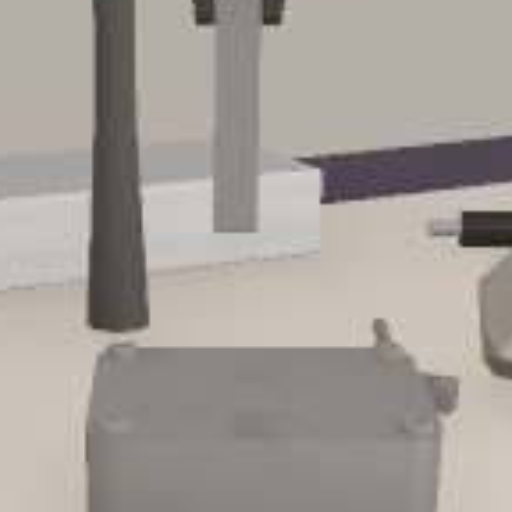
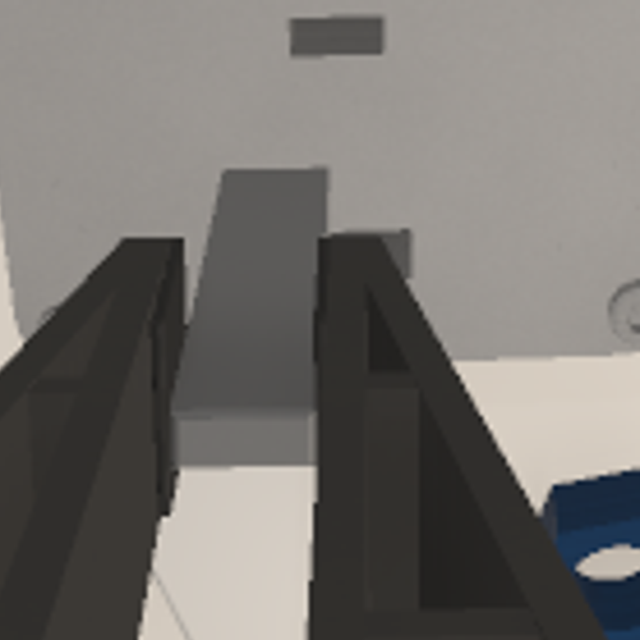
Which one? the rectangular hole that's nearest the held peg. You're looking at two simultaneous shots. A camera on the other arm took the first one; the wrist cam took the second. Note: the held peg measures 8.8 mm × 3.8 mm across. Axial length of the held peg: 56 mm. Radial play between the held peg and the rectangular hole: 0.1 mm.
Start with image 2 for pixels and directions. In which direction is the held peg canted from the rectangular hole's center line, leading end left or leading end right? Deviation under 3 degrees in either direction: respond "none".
none
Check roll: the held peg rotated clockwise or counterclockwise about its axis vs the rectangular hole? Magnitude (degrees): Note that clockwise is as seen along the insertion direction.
Clockwise, 2 degrees
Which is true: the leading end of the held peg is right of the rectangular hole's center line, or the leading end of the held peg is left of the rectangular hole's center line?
Left
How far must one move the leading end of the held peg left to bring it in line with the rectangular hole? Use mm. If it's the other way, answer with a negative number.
-4.8
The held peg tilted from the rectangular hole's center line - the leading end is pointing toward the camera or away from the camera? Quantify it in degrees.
Away, 11 degrees
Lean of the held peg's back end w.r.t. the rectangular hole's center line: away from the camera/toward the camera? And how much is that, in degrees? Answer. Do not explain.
Toward, 11 degrees
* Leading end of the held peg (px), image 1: (234, 232)
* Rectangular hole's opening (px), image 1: (255, 376)
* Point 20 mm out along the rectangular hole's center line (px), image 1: (257, 282)
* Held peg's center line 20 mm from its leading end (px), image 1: (236, 128)
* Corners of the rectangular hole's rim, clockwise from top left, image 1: (233, 373), (276, 373), (277, 379), (234, 379)
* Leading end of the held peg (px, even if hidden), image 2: (276, 188)
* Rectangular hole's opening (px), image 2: (336, 36)
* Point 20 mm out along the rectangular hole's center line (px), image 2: (335, 127)
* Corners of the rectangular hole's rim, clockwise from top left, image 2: (288, 18), (383, 15), (385, 53), (290, 57)
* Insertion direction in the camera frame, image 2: [-0.03, -0.50, 0.87]
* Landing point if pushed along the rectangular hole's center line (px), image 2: (285, 42)
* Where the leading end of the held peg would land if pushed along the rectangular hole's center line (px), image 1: (232, 377)
